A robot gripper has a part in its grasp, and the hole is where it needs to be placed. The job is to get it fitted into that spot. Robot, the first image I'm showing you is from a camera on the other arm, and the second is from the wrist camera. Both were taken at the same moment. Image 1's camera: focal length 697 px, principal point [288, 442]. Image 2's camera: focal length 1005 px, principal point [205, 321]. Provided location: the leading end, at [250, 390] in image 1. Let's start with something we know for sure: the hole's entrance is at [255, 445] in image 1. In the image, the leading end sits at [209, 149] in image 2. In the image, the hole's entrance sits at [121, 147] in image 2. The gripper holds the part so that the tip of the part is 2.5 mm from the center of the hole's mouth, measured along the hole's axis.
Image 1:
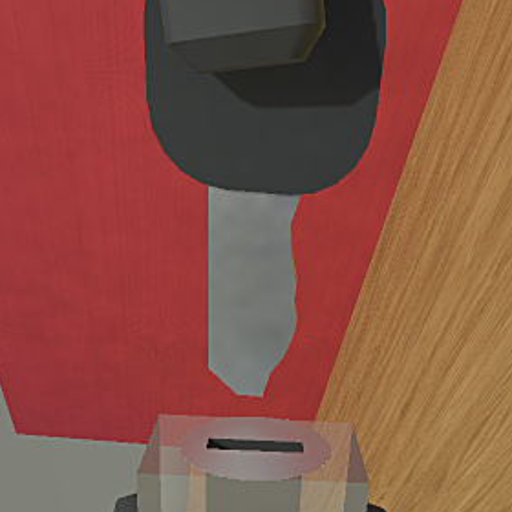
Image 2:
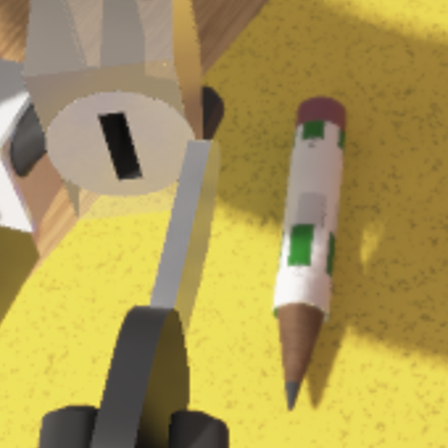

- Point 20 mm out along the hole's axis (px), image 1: [264, 238]
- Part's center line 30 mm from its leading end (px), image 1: [263, 86]
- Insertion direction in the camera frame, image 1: [-0.06, 0.91, 0.41]
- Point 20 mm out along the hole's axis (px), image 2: [116, 312]
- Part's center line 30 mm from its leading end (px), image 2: [147, 424]
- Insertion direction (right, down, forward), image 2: [-0.03, -0.83, 0.56]
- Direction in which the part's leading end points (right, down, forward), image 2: [0.17, -0.84, 0.52]
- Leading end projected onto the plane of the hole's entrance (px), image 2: [208, 131]
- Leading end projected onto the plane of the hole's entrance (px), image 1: [249, 411]
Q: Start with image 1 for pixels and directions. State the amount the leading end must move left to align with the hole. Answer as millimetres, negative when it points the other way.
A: -0.8
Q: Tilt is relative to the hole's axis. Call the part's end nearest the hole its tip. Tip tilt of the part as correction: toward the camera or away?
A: As correction, the tip should be tilted 11° toward the camera.
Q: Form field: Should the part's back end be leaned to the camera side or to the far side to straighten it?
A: The back end should be leaned 11° to the far side.
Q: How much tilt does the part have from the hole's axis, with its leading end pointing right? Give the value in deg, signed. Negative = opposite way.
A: 0
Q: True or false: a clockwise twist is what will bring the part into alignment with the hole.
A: False
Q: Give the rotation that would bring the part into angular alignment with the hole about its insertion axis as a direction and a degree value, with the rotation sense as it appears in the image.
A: anticlockwise 3 deg
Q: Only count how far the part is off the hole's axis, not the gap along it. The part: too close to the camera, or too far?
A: Too far
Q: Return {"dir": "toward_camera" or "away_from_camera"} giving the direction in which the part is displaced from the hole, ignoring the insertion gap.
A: {"dir": "away_from_camera"}
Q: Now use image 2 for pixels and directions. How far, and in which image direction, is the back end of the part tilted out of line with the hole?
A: 11° to the left
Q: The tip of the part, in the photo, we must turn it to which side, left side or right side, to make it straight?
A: left
